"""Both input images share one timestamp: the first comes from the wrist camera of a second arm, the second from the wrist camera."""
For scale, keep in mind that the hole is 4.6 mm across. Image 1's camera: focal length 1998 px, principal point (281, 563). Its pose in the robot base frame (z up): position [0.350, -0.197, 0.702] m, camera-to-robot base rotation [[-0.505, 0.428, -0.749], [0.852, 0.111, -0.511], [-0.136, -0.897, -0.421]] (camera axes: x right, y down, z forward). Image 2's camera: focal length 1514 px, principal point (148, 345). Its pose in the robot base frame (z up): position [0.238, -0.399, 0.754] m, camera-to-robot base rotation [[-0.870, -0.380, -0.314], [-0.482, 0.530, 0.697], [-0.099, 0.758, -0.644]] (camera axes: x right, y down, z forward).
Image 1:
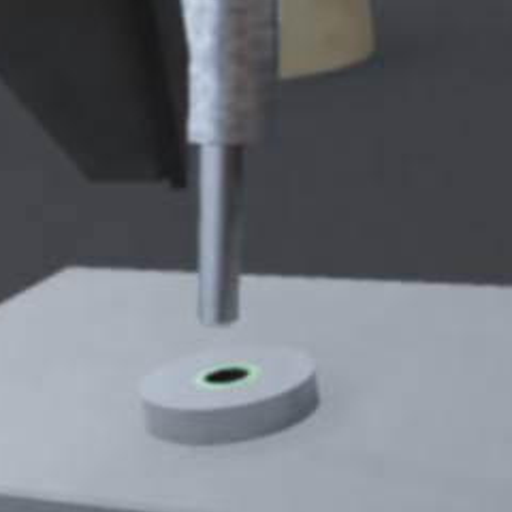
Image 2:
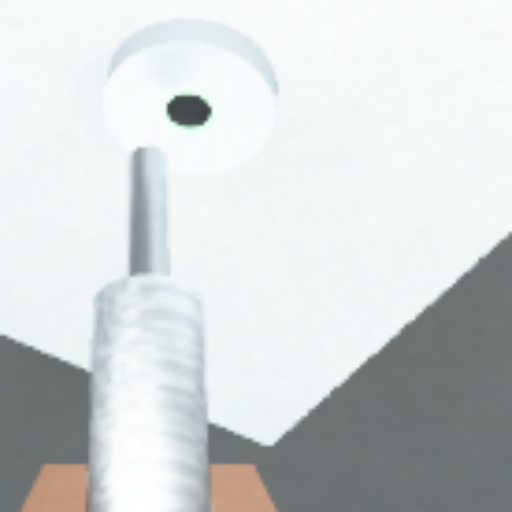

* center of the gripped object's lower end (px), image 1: (217, 324)
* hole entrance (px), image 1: (226, 376)
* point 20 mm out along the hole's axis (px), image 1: (196, 180)
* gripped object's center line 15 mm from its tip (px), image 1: (220, 168)
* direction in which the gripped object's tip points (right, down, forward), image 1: [-0.03, 0.94, 0.34]
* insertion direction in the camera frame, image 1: [0.14, 0.90, 0.42]
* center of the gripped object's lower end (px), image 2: (148, 154)
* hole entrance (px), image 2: (188, 110)
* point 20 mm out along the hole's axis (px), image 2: (171, 250)
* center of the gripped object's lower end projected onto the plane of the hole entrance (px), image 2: (155, 110)
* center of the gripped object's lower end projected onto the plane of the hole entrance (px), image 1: (227, 387)

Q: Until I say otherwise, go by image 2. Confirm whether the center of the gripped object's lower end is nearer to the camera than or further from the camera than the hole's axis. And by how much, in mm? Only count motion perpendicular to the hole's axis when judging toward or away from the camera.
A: 1 mm further

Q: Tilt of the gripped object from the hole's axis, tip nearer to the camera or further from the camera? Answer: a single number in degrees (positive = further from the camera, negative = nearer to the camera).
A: -9

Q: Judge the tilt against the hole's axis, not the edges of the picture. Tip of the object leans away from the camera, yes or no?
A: No

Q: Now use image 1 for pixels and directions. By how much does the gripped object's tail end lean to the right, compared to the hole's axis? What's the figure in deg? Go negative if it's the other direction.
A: 10

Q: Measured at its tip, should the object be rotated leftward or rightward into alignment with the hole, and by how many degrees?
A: Rightward, 10°
